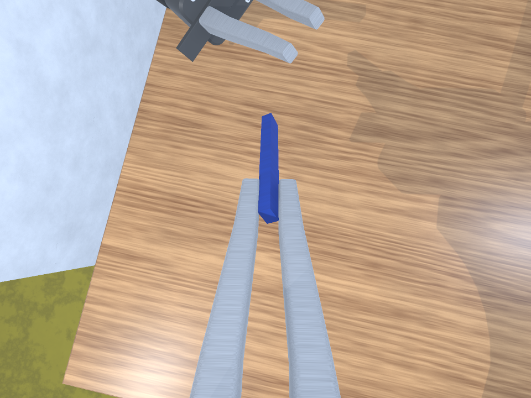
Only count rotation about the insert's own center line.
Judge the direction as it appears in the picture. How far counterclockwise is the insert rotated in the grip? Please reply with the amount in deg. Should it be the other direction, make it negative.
26
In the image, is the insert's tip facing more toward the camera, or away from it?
Away
